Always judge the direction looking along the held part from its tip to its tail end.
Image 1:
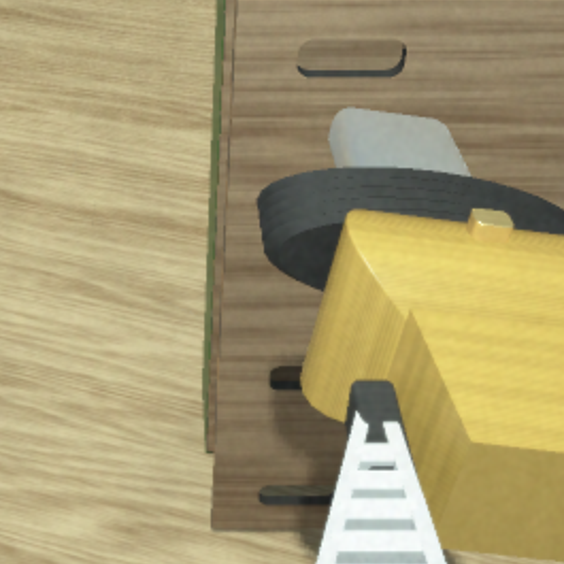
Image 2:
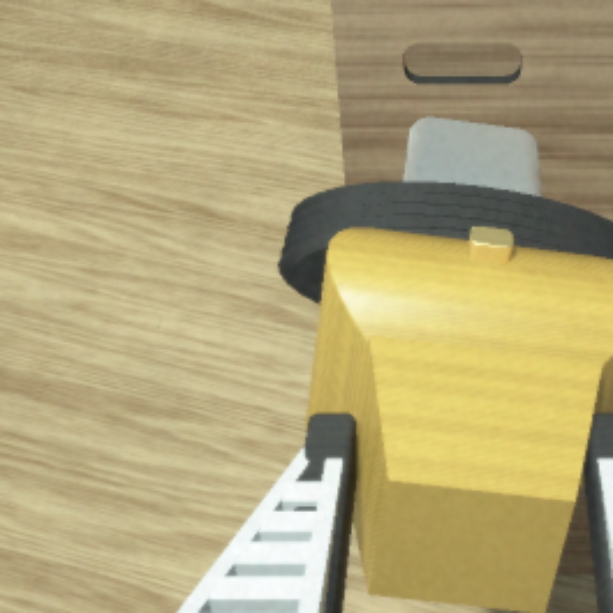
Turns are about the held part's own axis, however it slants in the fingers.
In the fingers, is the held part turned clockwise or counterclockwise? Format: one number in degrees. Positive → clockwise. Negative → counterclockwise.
-9
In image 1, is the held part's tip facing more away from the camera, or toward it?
away
